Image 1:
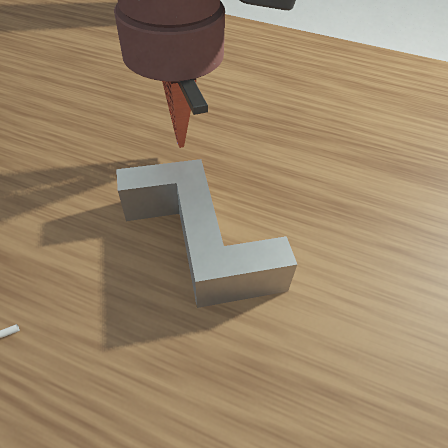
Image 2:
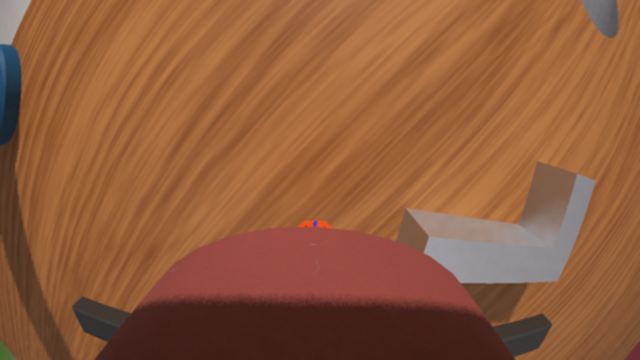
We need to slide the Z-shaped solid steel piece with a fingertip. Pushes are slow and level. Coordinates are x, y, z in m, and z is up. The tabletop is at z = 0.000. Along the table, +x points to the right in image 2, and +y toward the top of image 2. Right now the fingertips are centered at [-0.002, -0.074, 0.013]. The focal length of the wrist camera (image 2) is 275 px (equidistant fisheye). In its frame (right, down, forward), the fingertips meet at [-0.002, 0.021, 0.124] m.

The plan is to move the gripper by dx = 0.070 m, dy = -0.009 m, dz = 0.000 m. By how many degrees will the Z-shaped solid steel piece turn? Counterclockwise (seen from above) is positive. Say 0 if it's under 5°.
0

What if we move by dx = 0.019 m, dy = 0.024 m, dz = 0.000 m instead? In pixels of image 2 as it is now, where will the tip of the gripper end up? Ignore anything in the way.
[359, 173]

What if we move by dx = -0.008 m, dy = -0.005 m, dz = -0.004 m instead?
[298, 231]

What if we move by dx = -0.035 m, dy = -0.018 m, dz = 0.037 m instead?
[223, 304]

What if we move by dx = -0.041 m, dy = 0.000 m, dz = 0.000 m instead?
[229, 223]
